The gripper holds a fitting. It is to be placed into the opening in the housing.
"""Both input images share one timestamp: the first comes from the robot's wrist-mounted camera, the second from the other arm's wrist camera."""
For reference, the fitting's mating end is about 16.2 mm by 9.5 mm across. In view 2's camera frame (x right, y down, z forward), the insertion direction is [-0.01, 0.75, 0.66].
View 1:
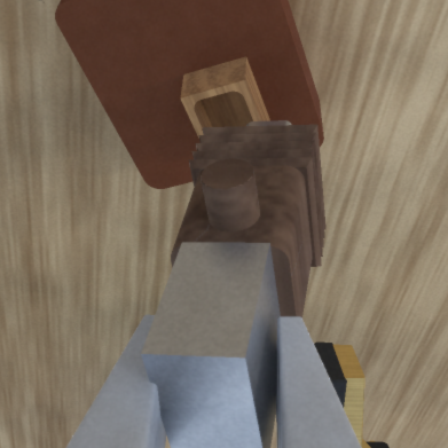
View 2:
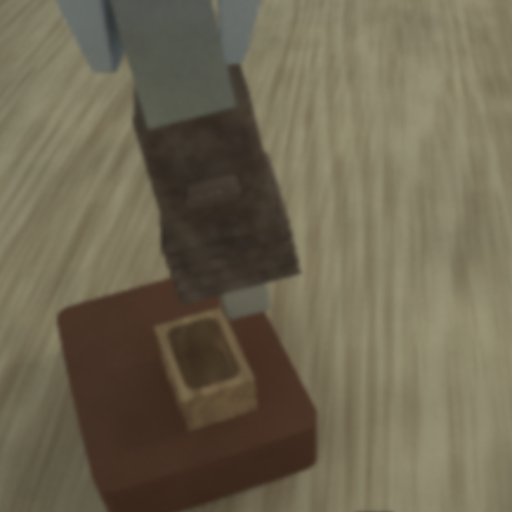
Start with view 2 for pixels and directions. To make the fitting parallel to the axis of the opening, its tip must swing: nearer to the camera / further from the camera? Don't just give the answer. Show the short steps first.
If it were straight, the fitting would be seen about 46° from end-on
It's seen about 52° from end-on
Its tail end leans 52 - 46 = 6° further from the camera, so its tip points nearer to the camera
=> Further

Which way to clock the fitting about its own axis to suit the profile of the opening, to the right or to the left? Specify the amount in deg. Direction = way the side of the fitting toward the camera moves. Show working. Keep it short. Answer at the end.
Across its tip, its midline runs from (222, 296) to (266, 284)
Matched to the opening, that would run from (223, 298) to (265, 282)
So it's rolled about 11° to the left
=> 11 deg right

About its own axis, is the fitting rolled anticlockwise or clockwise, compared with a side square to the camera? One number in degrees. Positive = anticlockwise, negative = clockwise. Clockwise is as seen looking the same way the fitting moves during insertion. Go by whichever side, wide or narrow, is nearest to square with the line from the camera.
-3

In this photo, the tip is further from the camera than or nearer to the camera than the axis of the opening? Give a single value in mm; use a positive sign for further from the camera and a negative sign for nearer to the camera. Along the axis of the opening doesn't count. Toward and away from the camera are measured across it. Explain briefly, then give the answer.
View 2: tip at (244, 290), opening at (202, 351)
View 1: tip at (273, 152), opening at (229, 128)
Let g be the gap along the axis, d the offset away from view 2's camera, and s the offset to the right in view 2
s ≈ 10.1 mm
In view 2 it looks 10.6 mm out along the axis: 0.67 g + 0.74 d - 0.04 s = 10.6
In view 1 it looks 4.6 mm out along the axis: 0.58 g - 0.8 d - 0.13 s = 4.6
Solving: g = 13.7 mm, d = 2.5 mm
=> 2.5

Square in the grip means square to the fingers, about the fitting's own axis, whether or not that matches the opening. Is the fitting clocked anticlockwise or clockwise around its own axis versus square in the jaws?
Anticlockwise

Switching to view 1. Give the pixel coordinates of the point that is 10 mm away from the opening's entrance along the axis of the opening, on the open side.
(227, 154)

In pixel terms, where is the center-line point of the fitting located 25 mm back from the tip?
(254, 226)

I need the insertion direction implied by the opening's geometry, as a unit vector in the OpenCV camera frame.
[0.00, -0.66, 0.75]

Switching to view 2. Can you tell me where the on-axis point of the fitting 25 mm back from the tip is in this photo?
(214, 184)

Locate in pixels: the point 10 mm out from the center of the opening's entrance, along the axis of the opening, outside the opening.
(196, 318)

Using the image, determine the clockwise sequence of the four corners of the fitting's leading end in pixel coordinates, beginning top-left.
(218, 273), (260, 262), (272, 309), (226, 321)

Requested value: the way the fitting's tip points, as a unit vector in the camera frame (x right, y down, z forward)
[0.15, 0.78, 0.61]

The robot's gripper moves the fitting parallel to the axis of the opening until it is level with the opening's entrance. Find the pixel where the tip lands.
(248, 337)

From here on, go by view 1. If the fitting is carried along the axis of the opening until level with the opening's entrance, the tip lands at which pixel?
(272, 115)
